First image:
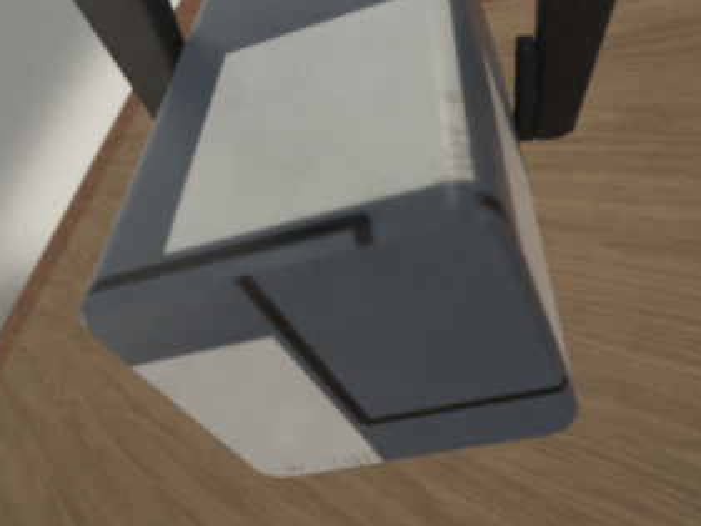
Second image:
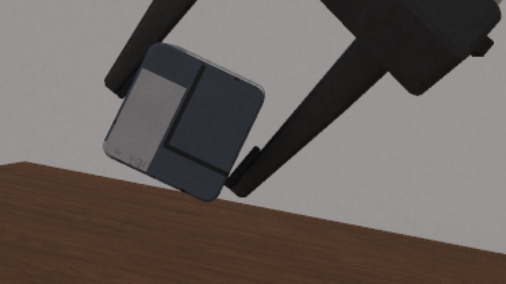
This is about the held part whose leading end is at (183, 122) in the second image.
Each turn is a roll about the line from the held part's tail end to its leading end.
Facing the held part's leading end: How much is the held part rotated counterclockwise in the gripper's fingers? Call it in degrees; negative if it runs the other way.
15
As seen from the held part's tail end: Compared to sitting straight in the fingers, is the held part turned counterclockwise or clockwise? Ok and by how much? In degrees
Clockwise, 15 deg
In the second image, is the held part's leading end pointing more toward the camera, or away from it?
Toward
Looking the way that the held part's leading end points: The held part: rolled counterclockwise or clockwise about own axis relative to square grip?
Clockwise
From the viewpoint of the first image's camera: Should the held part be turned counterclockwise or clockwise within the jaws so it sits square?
Clockwise
